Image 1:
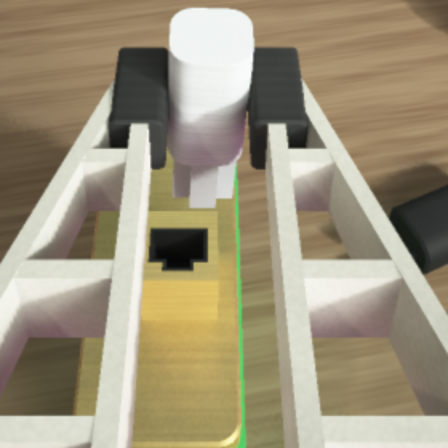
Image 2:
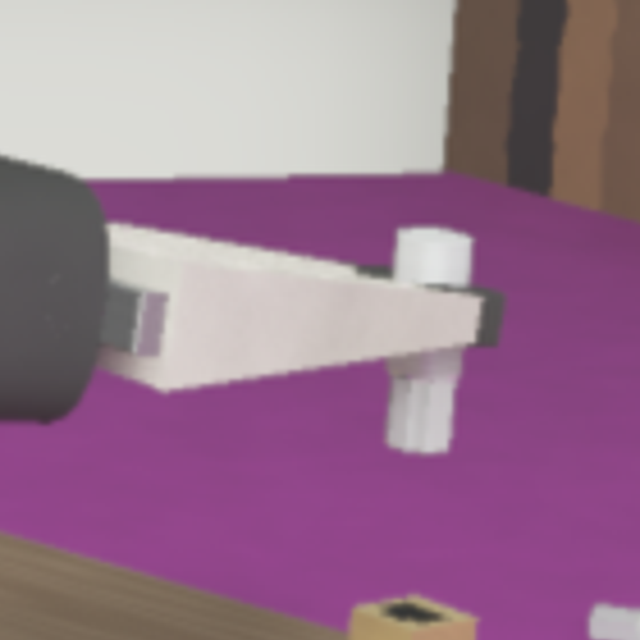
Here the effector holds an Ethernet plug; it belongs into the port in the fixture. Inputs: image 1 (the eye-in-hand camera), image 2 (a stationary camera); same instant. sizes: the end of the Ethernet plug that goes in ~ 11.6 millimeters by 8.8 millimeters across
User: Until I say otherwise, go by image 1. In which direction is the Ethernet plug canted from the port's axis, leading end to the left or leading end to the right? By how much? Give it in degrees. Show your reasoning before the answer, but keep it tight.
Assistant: Leading end at (202, 183)
30 mm back along its center line: (208, 87)
If it were straight, that would be at (201, 84)
The difference has a component of 6.6 px to the right
At about 5.77 px/mm, that's 6.6 / 5.77 = 1.1 mm
Its top leans asin(1.1 / 30) = 2° that way, so its leading end points to the left
Answer: left, 2°
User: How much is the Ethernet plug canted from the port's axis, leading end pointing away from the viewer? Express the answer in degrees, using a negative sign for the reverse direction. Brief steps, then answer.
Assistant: If it were straight, the Ethernet plug would be seen about 34° from end-on
It's seen about 33° from end-on
Its top leans 34 - 33 = 1° toward the viewer, so its leading end points away from the viewer
Answer: 1
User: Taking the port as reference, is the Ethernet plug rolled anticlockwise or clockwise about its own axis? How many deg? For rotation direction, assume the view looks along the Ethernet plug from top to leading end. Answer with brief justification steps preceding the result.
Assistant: Across its leading end, its midline runs from (173, 183) to (231, 184)
Matched to the port, that would run from (173, 183) to (231, 184)
So it's rolled about 0°
Answer: 0°
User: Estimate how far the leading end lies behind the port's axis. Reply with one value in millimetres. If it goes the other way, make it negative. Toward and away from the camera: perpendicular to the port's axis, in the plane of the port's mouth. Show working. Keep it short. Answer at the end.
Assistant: Image 1: leading end at (202, 183), port at (178, 244)
Image 2: leading end at (416, 445), port at (414, 612)
Let g be the gap along the axis, d the offset away from image 1's camera, and s the offset to the right in image 1
s ≈ 5.6 mm
In image 1 it looks 11.2 mm out along the axis: 0.5 g + 0.87 d - 0.02 s = 11.2
In image 2 it looks 33.9 mm out along the axis: 0.96 g + 0.2 d - 0.19 s = 33.9
Solving: g = 38.3 mm, d = -9.0 mm
Answer: -9.0
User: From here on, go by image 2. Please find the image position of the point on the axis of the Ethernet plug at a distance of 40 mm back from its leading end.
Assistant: (433, 251)
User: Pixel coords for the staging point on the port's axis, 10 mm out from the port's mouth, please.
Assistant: (417, 566)
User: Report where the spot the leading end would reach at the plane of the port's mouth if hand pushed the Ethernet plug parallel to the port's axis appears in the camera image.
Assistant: (403, 625)
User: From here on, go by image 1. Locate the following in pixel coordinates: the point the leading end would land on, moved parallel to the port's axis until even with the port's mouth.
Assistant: (203, 278)
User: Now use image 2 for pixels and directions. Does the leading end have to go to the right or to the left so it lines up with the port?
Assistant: right
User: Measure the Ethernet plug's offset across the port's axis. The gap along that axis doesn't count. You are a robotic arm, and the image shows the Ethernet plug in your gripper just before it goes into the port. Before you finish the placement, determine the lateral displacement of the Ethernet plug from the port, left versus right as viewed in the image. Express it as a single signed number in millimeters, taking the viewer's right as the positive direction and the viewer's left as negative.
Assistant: -2.0 mm
